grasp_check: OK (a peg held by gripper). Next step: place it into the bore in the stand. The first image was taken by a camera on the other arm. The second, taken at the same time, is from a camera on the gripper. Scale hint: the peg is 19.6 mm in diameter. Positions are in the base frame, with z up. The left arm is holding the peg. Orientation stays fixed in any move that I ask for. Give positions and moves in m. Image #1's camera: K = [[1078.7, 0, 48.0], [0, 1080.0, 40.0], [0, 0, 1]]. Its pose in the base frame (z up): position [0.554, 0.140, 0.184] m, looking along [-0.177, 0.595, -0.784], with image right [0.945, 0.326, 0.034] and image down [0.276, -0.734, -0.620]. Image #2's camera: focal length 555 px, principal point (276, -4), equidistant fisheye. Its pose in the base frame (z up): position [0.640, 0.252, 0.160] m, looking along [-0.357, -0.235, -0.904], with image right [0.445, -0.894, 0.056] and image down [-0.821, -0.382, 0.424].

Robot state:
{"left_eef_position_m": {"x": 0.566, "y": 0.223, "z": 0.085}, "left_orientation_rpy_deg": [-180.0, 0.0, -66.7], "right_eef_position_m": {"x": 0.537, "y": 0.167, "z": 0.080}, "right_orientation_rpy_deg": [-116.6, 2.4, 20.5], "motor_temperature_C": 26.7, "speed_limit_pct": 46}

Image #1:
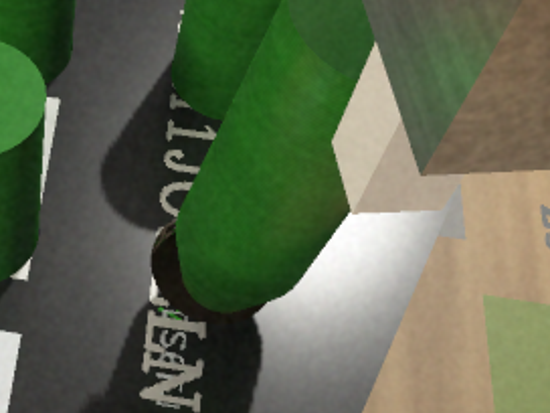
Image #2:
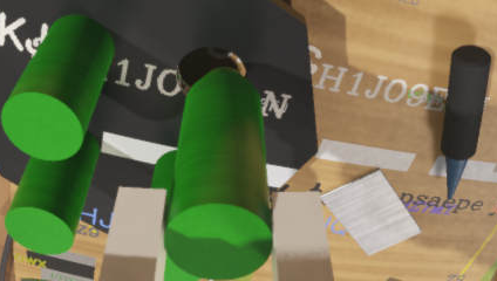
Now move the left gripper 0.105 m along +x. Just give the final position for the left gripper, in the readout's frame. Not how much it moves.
{"x": 0.671, "y": 0.223, "z": 0.085}

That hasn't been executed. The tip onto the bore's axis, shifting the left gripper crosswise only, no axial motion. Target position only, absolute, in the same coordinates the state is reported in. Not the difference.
{"x": 0.565, "y": 0.227, "z": 0.085}
